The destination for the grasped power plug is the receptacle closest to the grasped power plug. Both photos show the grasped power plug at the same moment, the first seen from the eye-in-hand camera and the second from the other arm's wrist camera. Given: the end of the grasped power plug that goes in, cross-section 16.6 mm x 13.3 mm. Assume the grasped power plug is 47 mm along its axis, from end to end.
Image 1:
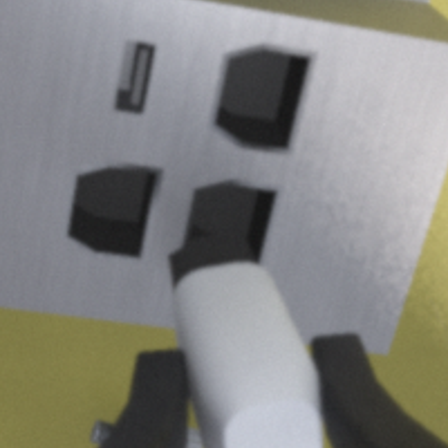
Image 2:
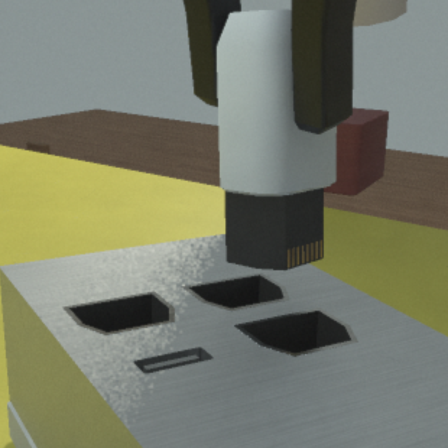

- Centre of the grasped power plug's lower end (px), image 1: (208, 276)
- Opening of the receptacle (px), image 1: (230, 227)
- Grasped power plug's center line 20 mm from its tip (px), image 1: (231, 339)
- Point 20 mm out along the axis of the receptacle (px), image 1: (244, 283)
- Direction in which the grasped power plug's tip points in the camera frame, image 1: [-0.17, -0.42, 0.89]
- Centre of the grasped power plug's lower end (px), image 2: (279, 259)
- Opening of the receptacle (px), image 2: (240, 292)
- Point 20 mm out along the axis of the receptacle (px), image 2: (243, 196)
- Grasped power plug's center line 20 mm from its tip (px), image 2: (278, 159)
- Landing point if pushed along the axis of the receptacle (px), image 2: (277, 292)
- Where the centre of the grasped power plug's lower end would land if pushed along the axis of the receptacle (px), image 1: (204, 257)
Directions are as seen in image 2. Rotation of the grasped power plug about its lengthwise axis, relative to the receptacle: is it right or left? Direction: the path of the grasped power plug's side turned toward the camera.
Right
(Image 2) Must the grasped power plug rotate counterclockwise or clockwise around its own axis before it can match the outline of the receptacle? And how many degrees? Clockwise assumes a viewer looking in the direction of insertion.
Clockwise, 17°
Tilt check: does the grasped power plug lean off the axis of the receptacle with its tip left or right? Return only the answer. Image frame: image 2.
Right
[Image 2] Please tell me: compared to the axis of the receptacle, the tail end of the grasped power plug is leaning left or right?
Left
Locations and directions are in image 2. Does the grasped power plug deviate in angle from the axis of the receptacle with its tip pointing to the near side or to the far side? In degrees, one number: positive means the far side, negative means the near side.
-5
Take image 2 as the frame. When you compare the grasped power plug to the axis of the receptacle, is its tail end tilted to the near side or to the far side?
Far side
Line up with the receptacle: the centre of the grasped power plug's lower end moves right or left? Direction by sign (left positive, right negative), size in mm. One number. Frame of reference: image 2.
7.4
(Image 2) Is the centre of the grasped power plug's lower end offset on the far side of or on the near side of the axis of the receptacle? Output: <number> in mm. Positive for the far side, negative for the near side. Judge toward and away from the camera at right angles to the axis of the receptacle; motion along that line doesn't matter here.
0.6
